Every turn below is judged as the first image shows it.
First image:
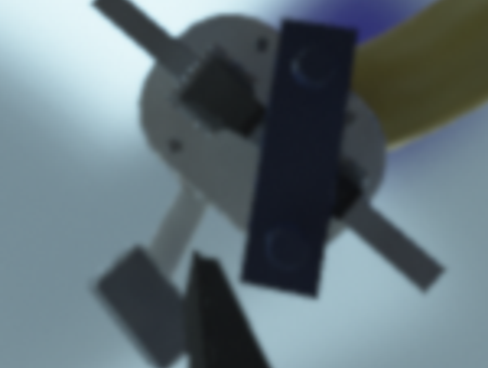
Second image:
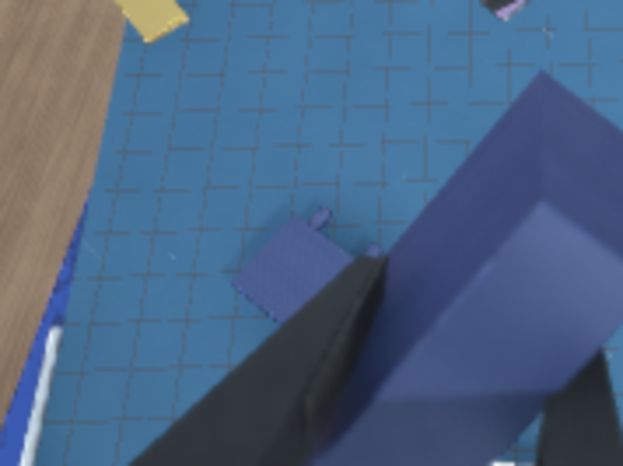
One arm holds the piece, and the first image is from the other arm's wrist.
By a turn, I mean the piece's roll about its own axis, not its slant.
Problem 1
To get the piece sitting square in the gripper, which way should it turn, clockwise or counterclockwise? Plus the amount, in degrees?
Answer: 31 degrees clockwise

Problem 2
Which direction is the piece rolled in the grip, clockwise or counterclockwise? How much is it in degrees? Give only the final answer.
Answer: 31 degrees counterclockwise
